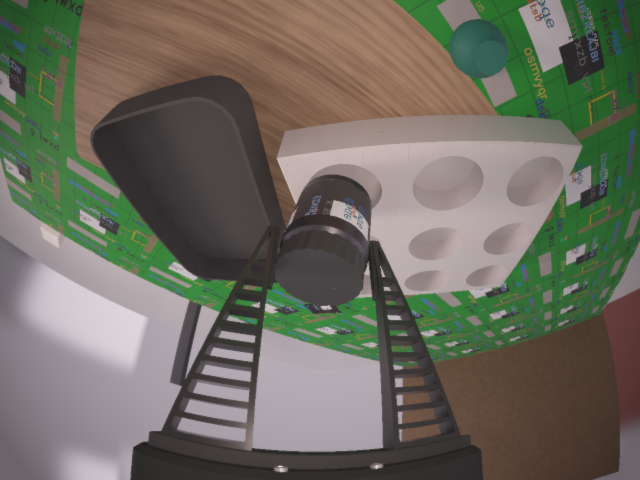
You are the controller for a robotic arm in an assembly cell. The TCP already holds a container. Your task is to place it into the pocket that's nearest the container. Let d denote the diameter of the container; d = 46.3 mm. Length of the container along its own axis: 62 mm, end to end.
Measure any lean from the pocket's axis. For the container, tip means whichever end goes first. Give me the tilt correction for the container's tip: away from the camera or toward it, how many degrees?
Toward the camera, 11°
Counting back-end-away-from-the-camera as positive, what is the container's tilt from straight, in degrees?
-11 degrees
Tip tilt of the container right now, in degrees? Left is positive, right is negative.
-6°
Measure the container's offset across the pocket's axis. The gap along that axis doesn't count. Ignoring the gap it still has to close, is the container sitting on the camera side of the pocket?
No
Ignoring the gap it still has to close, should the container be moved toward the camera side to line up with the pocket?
Yes
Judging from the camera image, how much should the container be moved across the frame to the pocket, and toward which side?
5.3 mm toward the right
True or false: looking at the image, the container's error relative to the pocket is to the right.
False
